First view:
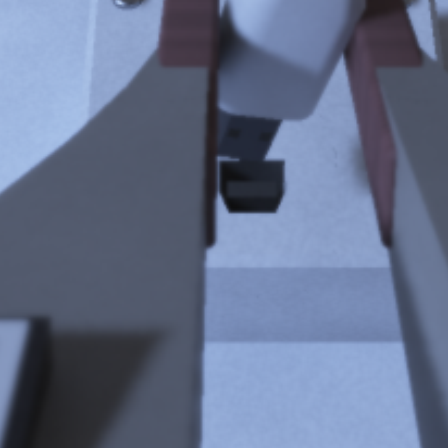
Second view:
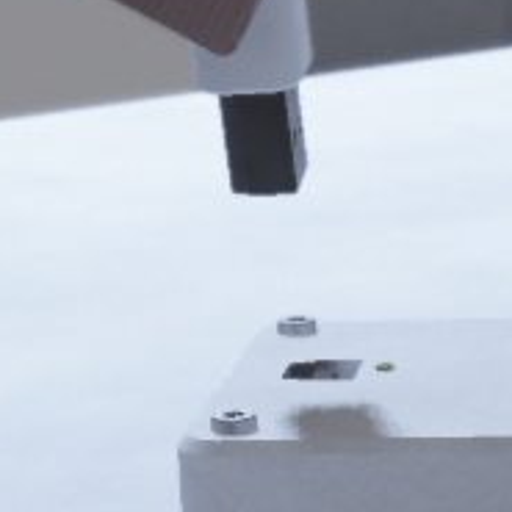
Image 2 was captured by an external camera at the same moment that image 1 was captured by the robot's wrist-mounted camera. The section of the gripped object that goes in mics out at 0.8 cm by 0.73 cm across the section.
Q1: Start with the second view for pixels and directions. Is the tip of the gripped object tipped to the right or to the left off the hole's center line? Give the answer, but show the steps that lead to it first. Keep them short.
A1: Tip at [269, 183]
10 mm back along its center line: [257, 94]
If it were straight, that would be at [264, 89]
The difference has a component of 6.5 px to the left
At about 9.6 px/mm, that's 6.5 / 9.6 = 0.7 mm
Its back end leans asin(0.7 / 10) = 4° that way, so its tip points to the right
Answer: right
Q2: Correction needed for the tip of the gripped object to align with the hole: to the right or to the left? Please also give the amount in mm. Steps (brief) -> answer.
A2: Tip at [269, 183], hole at [321, 370]
Gap along the axis ≈ 20.0 mm
Pushed straight in, it lands at [279, 366]
Its miss has a component of 41.6 px to the left
Scale that way ≈ 9.4 px/mm
Offset = 41.6 / 9.4 = 4.4 mm
Answer: 4.4 mm right
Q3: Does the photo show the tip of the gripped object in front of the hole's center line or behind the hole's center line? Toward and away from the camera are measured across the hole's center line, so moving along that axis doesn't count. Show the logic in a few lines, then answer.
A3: The second view: tip at [269, 183], hole at [321, 370]
The first view: tip at [238, 132], hole at [252, 185]
Let g be the gap along the axis, d the offset away from the second view's camera, and s the offset to the right in the second view
s ≈ -4.4 mm
In the second view it looks 20.0 mm out along the axis: 0.97 g + 0.25 d = 20.0
In the first view it looks -1.7 mm across the axis (right is positive): -0.98 d - 0.2 s = -1.7
Solving: g = 19.9 mm, d = 2.6 mm
Answer: behind
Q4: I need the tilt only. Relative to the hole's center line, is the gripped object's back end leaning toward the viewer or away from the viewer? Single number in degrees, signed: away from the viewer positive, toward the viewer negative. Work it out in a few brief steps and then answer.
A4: If it were straight, the gripped object would be seen about 80° from end-on
It's seen about 69° from end-on
Its back end leans 80 - 69 = 11° toward the viewer, so its tip points away from the viewer
Answer: -11
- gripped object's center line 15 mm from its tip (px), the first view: [268, 60]
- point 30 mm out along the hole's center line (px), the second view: [306, 90]
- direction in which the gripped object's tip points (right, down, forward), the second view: [0.09, 0.93, 0.37]
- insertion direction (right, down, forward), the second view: [0.04, 0.98, 0.17]
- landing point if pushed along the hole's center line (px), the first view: [237, 218]
